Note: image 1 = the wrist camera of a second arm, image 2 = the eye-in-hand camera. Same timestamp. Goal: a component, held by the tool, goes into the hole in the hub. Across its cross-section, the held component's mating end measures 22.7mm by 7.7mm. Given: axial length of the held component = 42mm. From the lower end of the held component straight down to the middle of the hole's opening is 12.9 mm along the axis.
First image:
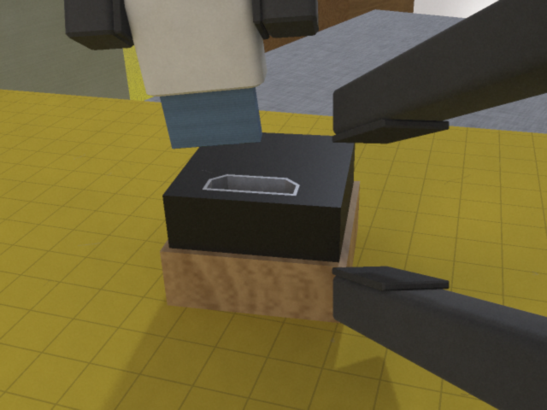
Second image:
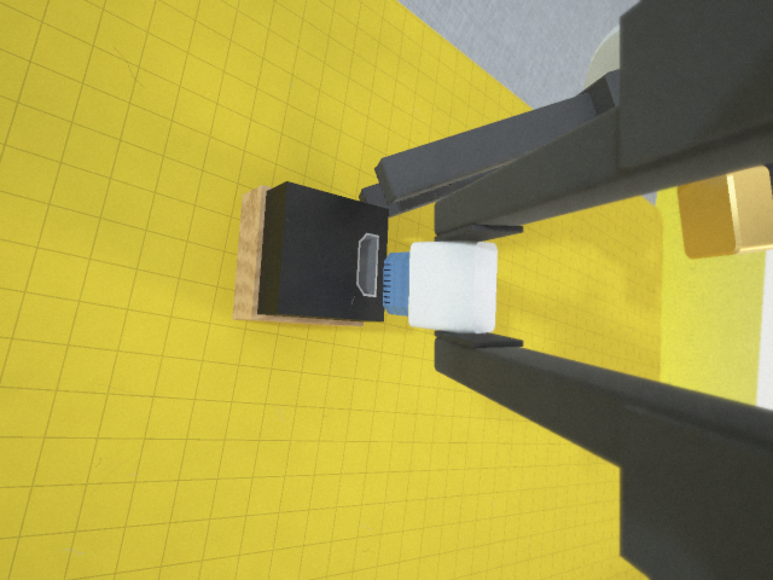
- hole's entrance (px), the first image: (252, 184)
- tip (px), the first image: (218, 139)
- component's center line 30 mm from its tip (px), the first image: (195, 21)
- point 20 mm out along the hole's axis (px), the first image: (249, 112)
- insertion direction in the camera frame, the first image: [0.03, 0.88, 0.47]
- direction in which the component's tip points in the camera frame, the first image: [0.13, 0.85, 0.52]
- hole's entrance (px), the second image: (367, 264)
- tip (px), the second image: (390, 283)
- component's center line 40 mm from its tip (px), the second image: (480, 287)
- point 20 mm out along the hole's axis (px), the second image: (401, 259)
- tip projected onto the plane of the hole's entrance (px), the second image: (369, 285)
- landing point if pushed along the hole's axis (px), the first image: (221, 184)
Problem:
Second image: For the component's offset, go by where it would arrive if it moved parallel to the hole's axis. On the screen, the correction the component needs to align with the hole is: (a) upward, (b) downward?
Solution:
(a) upward
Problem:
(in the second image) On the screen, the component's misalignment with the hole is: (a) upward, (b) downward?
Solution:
(b) downward
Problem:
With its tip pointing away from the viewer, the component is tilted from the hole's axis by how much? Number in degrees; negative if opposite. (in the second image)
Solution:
-3
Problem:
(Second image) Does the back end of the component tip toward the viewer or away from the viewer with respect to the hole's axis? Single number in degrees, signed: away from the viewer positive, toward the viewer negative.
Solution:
+3
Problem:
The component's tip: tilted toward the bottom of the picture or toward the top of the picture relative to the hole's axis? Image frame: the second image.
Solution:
up
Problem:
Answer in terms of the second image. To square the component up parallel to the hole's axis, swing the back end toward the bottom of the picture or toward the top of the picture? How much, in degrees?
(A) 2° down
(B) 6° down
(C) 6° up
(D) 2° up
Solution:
C
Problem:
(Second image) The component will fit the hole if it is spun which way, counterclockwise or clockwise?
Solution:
clockwise
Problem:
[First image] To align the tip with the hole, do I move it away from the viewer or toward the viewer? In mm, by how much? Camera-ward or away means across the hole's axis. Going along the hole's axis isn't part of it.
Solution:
toward, 1.0 mm
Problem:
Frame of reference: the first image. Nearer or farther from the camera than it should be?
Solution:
farther
